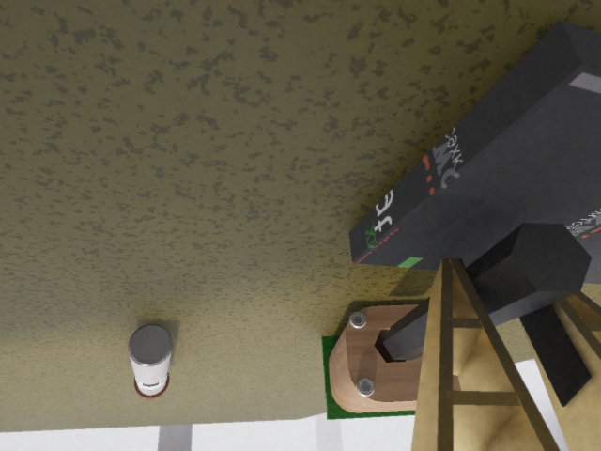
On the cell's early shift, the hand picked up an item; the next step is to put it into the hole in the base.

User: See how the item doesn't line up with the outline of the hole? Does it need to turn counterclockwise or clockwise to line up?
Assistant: counterclockwise

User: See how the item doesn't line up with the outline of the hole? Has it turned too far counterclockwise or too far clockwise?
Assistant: clockwise

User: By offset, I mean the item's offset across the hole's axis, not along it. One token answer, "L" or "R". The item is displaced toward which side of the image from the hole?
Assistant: R

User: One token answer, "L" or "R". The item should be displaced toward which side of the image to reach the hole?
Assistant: L

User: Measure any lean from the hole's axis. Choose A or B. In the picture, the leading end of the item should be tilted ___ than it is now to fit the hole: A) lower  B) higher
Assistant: A

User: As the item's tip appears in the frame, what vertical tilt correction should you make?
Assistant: Tip tilted down

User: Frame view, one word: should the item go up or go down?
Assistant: up

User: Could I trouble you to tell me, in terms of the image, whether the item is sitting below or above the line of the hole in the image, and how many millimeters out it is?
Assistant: Below, 1.2 mm
